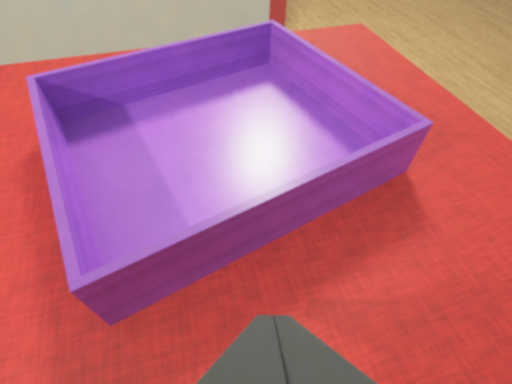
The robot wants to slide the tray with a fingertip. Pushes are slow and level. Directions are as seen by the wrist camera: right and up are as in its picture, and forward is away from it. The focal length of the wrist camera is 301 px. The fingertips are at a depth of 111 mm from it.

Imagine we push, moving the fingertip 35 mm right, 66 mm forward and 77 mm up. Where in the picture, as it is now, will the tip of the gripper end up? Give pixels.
[325, 141]

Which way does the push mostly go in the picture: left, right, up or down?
up

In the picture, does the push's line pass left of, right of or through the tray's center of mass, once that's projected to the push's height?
Right of it

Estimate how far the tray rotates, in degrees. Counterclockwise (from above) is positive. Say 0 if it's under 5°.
19

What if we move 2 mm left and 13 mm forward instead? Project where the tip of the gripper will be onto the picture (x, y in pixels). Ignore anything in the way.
[267, 307]

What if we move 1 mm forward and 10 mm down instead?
[272, 344]
